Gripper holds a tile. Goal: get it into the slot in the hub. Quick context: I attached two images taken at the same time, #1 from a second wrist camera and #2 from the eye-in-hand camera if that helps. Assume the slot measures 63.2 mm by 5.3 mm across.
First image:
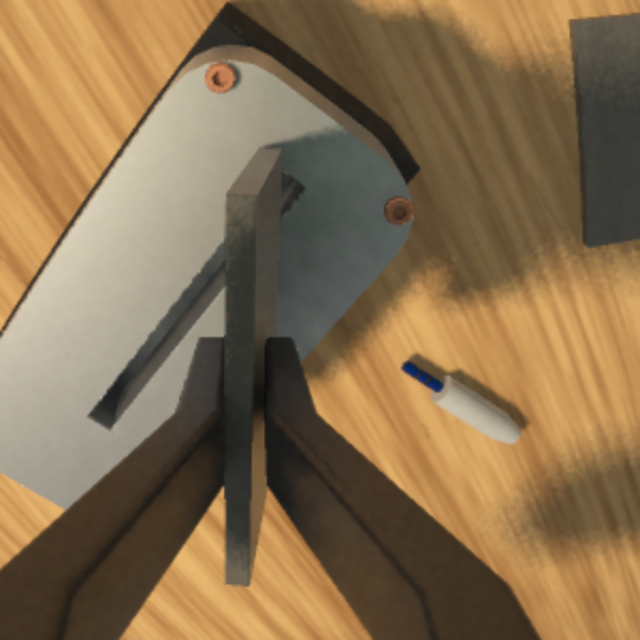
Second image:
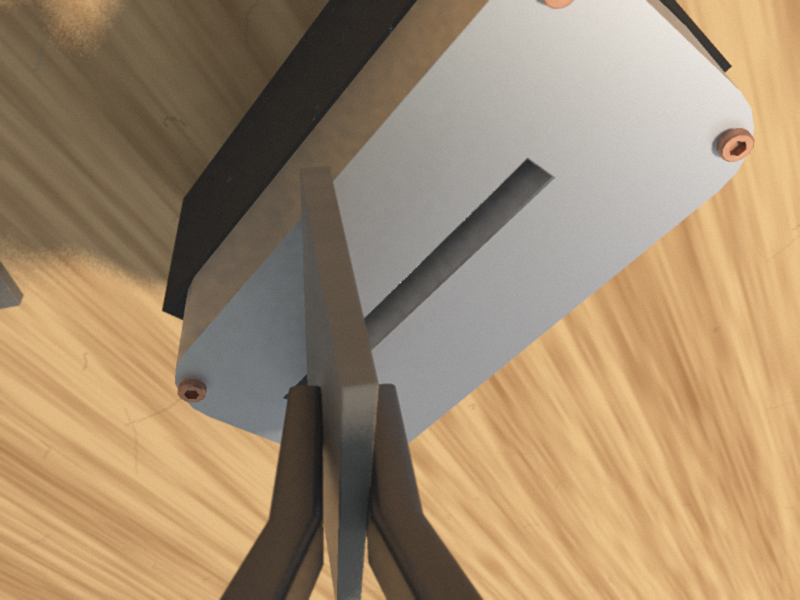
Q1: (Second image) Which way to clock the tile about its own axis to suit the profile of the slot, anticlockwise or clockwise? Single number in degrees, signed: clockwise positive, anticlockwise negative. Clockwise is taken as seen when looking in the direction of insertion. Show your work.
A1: Across its leading end, its midline runs from (305, 318) to (329, 315)
Matched to the slot, that would run from (307, 313) to (326, 320)
So it's rolled about 36° anticlockwise
Final answer: +36
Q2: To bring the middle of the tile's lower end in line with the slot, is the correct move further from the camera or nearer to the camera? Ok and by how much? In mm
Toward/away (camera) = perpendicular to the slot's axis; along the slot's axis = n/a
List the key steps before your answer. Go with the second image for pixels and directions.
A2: The second image: leading end at (317, 317), slot at (404, 299)
The first image: leading end at (266, 319), slot at (187, 311)
Let g be the gap along the axis, d the offset away from the second image's camera, and s the offset to the right in the second image
s ≈ -14.4 mm
In the second image it looks 0.9 mm out along the axis: 0.69 g + 0.72 d + 0.06 s = 0.9
In the first image it looks -1.1 mm out along the axis: 0.46 g - 0.86 d + 0.23 s = -1.1
Solving: g = 3.4 mm, d = -0.8 mm
Final answer: further, 0.8 mm
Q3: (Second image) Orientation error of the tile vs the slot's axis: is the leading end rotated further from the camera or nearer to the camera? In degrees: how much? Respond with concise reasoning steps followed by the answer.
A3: If it were straight, the tile would be seen about 44° from end-on
It's seen about 50° from end-on
Its rear end leans 50 - 44 = 6° further from the camera, so its leading end points nearer to the camera
Final answer: nearer, 6°
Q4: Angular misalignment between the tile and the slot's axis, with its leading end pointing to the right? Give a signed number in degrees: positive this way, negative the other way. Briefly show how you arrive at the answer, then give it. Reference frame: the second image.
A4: Leading end at (317, 317)
30 mm back along its center line: (346, 482)
If it were straight, that would be at (320, 473)
The difference has a component of 24.3 px to the right
At about 7.42 px/mm, that's 24.3 / 7.42 = 3.3 mm
Its rear end leans asin(3.3 / 30) = 6° that way, so its leading end points to the left
Final answer: -6
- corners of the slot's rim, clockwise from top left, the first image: (281, 170), (305, 188), (111, 429), (88, 416)
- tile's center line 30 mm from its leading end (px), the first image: (244, 397)
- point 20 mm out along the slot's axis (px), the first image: (177, 368)
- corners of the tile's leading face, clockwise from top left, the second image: (299, 166), (329, 164), (329, 420), (308, 423)
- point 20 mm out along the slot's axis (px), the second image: (416, 391)
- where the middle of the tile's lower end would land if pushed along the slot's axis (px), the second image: (316, 303)
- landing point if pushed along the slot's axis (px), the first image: (266, 311)
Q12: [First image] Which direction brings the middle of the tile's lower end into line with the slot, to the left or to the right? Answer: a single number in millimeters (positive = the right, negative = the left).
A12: -14.4
